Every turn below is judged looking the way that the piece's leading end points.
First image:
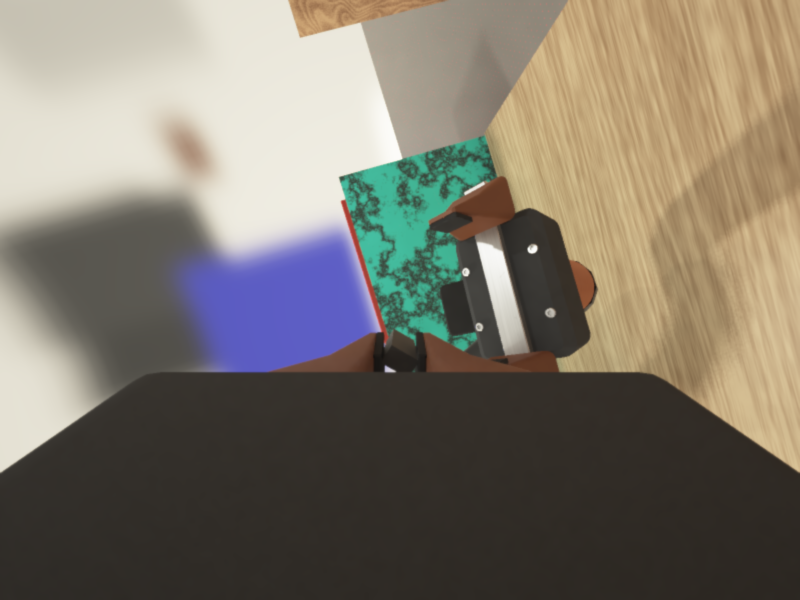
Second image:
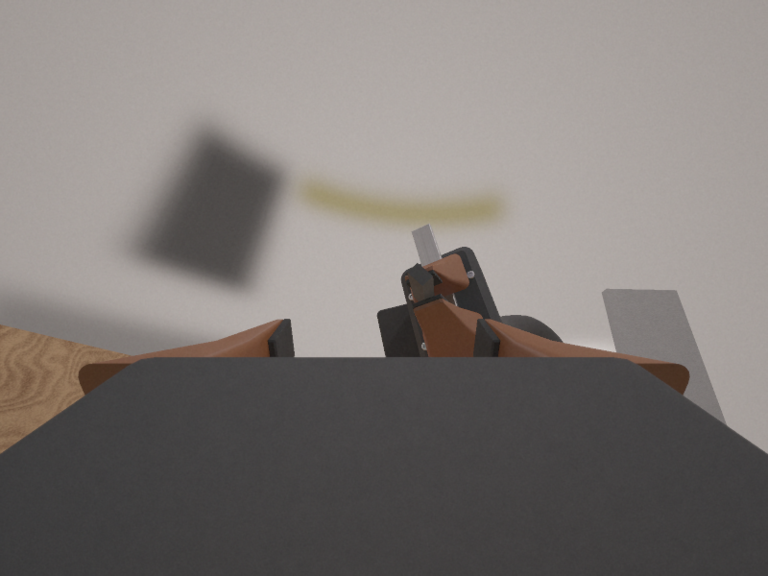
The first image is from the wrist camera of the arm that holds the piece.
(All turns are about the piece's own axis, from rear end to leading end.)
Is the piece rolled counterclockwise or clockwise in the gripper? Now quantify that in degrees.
30° clockwise
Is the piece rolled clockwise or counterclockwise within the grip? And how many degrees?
30° clockwise
